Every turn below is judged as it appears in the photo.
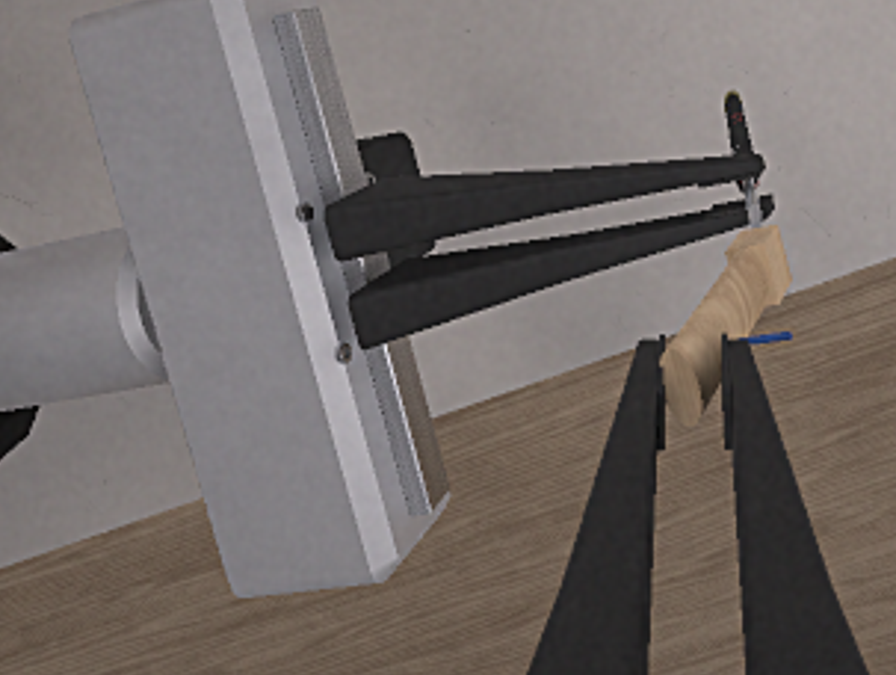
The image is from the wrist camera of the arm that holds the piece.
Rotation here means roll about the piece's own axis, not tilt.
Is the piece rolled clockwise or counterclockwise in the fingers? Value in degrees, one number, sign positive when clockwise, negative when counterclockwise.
-15
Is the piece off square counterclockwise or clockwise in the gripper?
Counterclockwise
